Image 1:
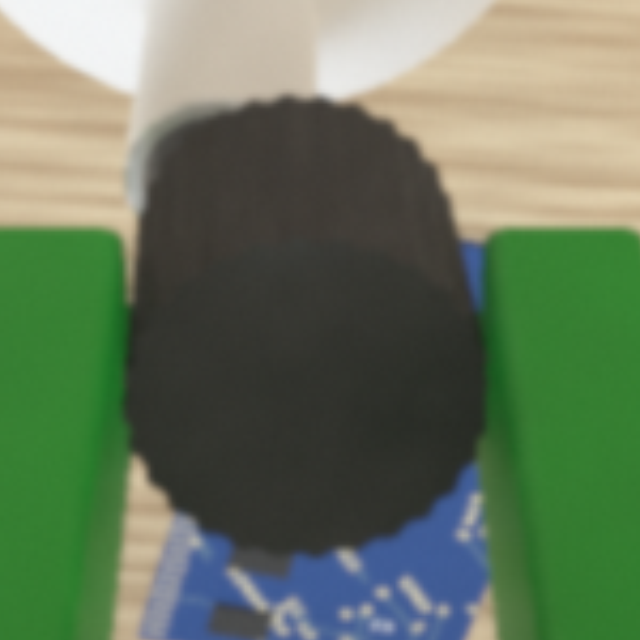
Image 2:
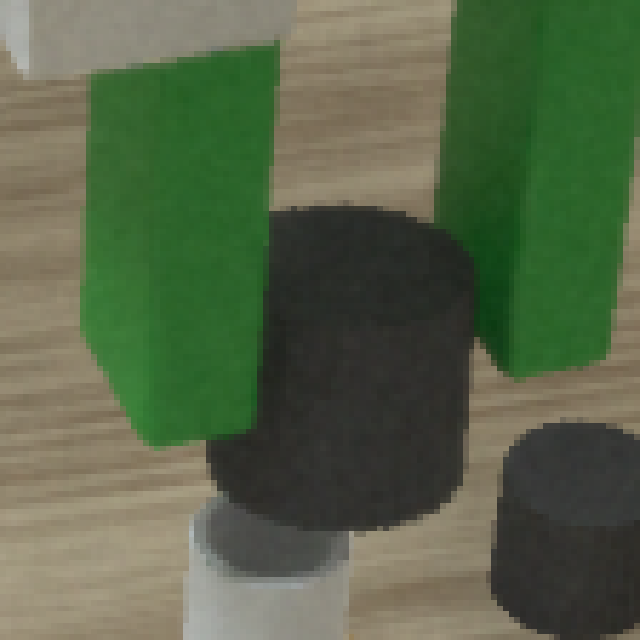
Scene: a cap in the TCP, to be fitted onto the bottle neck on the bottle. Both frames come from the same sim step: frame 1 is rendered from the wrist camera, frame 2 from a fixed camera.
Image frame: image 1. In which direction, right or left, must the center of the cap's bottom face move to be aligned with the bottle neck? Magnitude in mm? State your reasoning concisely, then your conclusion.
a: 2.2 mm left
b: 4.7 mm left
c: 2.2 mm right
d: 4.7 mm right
Leading end at x=296, y=239, bottle neck at x=221, y=182
Gap along the axis ≈ 5.7 mm
Pushed straight on, it lands at x=296, y=184
Its miss has a component of 74.5 px right
Scale that way ≈ 15.78 px/mm
Offset = 74.5 / 15.78 = 4.7 mm
Answer: b
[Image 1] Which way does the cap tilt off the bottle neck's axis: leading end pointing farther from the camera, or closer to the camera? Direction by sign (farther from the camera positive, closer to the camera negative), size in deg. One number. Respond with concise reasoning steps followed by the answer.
Leading end at x=296, y=239
10 mm back along its center line: x=302, y=327
If it were straight, that would be at x=295, y=348
The difference has a component of 20.2 px closer to the camera
At about 14.08 px/mm, that's 20.2 / 14.08 = 1.4 mm
Its tail end leans asin(1.4 / 10) = 8° that way, so its leading end points farther from the camera
Answer: 8
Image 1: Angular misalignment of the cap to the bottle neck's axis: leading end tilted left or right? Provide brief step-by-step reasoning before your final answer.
Leading end at x=296, y=239
10 mm back along its center line: x=302, y=327
If it were straight, that would be at x=295, y=348
The difference has a component of 5.6 px right
At about 17.82 px/mm, that's 5.6 / 17.82 = 0.3 mm
Its tail end leans asin(0.3 / 10) = 2° that way, so its leading end points left
Answer: Left
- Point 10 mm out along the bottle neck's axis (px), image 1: x=215, y=282
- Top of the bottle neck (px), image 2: x=271, y=533
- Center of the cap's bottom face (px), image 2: x=334, y=465
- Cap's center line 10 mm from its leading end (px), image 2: x=340, y=351
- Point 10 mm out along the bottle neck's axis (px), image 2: x=278, y=432
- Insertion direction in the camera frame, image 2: [0.02, 0.79, 0.61]
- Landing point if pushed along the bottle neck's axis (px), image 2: x=329, y=523
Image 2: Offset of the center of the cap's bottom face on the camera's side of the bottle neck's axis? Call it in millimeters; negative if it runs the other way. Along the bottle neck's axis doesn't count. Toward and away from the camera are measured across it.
-1.8
